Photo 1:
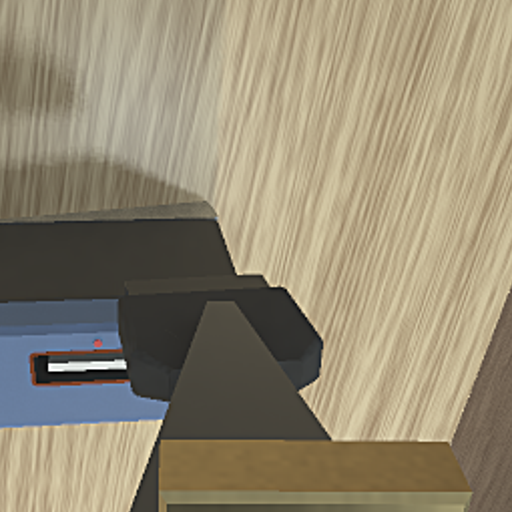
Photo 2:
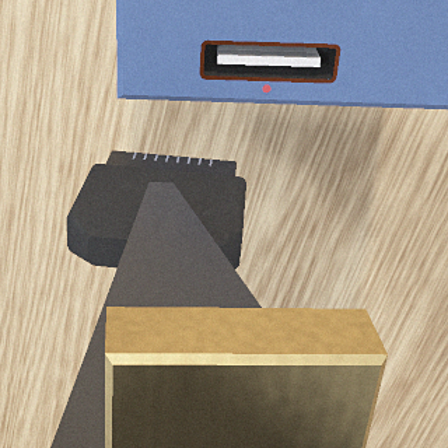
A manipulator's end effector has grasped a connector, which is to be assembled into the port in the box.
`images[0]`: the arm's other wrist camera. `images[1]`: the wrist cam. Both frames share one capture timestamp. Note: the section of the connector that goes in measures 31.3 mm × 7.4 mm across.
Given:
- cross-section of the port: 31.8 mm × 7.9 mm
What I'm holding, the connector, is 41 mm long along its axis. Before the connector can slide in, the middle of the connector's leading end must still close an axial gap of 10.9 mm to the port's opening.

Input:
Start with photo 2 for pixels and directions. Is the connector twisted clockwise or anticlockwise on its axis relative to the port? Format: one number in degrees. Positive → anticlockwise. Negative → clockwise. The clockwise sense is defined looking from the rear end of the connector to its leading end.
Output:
-1
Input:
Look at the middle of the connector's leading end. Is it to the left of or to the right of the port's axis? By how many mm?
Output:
25.6 mm left
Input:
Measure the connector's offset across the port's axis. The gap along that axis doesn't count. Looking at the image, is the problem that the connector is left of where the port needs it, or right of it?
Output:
It's left of it.
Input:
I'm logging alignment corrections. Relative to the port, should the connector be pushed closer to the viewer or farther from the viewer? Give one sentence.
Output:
It should be pushed closer to the viewer.
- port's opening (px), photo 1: (99, 367)
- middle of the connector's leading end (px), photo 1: (194, 291)
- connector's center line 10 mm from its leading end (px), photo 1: (202, 310)
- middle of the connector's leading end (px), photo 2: (173, 168)
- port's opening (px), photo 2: (269, 62)
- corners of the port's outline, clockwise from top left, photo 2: (205, 44), (336, 48), (332, 79), (203, 75)
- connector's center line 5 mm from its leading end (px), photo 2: (170, 177)
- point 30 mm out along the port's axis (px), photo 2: (281, 105)
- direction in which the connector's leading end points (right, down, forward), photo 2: [0.14, -0.50, 0.85]
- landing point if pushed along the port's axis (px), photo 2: (174, 150)
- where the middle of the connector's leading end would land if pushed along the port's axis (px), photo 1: (189, 272)
